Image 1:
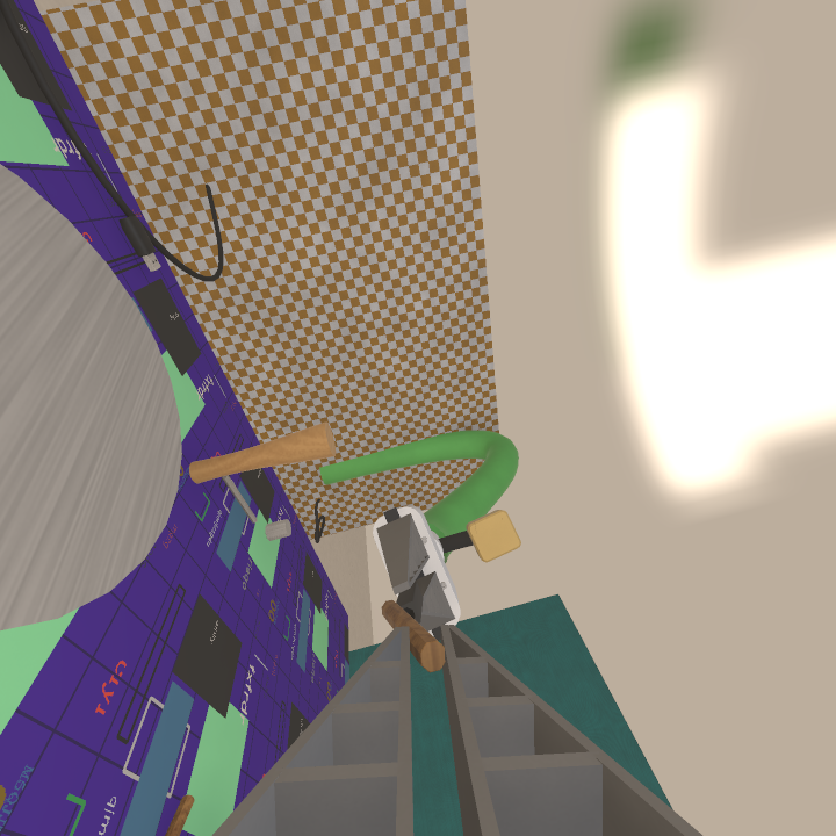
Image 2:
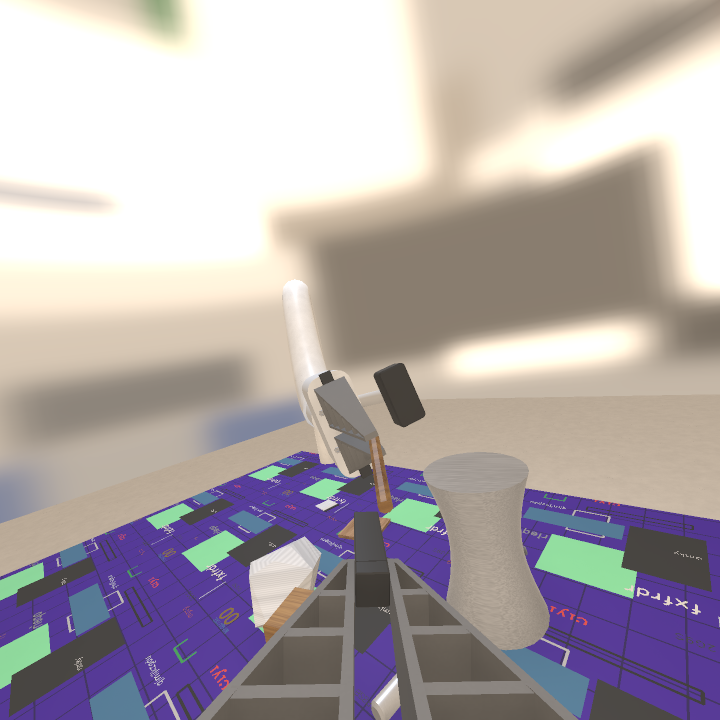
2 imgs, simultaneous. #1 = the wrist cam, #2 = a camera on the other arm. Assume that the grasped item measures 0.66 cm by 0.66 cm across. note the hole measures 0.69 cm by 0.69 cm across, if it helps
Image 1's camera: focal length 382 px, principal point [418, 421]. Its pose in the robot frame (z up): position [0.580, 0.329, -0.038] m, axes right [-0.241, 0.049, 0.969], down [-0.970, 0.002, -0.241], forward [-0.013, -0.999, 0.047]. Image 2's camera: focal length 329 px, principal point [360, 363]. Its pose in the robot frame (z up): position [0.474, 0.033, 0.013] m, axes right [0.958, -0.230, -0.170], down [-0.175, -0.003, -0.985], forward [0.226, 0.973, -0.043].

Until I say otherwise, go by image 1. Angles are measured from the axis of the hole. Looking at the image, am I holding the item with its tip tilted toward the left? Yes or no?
Yes
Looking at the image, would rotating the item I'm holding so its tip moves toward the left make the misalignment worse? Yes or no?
Yes
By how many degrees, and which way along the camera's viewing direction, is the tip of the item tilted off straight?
11° away from the camera
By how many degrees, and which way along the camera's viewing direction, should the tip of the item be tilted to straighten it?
11° toward the camera
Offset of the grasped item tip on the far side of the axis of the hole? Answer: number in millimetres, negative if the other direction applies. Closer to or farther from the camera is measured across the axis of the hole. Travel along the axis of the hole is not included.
-6.3
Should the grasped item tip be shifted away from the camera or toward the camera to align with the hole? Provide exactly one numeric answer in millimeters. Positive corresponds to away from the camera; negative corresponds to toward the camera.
6.3
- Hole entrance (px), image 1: [406, 616]
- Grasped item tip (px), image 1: [389, 609]
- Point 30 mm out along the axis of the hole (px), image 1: [401, 642]
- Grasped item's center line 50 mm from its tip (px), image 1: [419, 641]
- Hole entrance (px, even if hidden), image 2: [366, 524]
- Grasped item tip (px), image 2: [385, 507]
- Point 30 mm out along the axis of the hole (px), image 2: [363, 494]
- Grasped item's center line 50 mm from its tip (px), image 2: [375, 448]
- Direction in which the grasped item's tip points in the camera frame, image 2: [0.05, 0.29, -0.96]
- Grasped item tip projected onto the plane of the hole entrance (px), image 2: [390, 528]
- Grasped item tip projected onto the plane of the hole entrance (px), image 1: [394, 596]
